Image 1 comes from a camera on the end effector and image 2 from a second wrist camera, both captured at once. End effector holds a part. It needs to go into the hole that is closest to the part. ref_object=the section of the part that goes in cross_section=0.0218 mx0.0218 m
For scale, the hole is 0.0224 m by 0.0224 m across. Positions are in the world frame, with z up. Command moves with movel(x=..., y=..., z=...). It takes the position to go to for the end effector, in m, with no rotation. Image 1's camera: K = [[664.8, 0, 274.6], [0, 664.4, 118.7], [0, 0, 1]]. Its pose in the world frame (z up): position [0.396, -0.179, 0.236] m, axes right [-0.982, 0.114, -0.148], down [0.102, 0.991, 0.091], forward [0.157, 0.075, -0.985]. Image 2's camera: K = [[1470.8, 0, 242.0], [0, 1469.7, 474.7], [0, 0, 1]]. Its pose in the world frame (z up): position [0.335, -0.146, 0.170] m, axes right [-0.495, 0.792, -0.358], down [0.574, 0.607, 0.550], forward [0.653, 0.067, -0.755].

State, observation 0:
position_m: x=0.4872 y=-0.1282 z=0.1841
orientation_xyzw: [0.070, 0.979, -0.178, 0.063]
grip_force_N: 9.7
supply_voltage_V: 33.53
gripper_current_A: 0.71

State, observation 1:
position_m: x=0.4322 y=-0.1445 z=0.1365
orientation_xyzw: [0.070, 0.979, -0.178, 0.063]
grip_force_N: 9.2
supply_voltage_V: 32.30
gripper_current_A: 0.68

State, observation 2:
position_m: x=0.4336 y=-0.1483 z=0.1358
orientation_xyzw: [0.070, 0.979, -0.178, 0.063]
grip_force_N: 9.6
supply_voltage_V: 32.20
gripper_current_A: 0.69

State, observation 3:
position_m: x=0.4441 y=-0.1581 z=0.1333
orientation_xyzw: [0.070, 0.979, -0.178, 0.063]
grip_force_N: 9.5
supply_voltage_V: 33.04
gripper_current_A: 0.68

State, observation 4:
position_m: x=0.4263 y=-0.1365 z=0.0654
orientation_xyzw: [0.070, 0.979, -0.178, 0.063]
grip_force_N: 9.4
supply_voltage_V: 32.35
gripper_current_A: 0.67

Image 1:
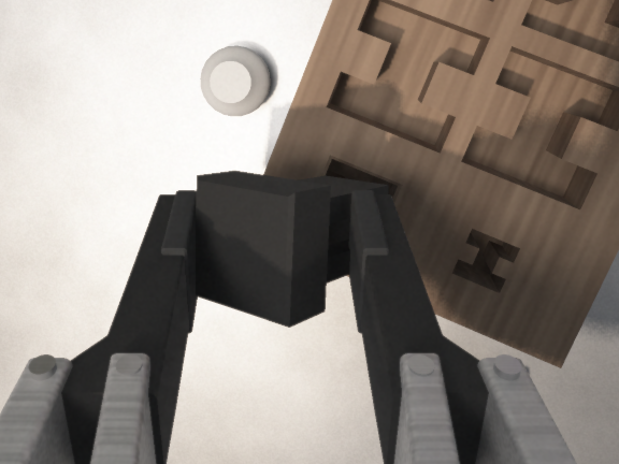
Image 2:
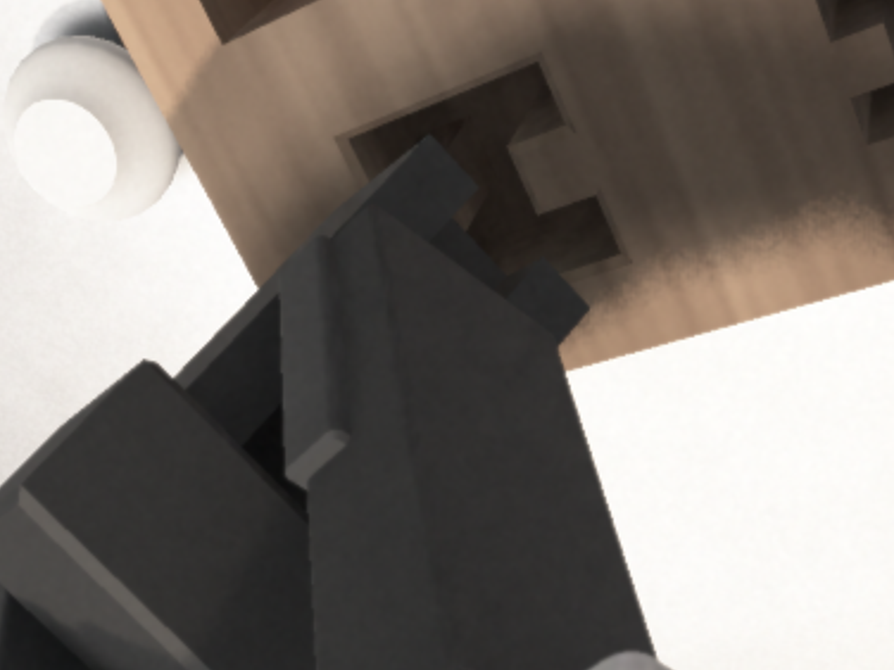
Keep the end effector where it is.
movel(x=0.4263, y=-0.1365, z=0.0654)
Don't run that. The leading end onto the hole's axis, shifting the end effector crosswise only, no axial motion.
movel(x=0.4276, y=-0.1369, z=0.0654)
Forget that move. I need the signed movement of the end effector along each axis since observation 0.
x=-0.0609 y=-0.0083 z=-0.1187
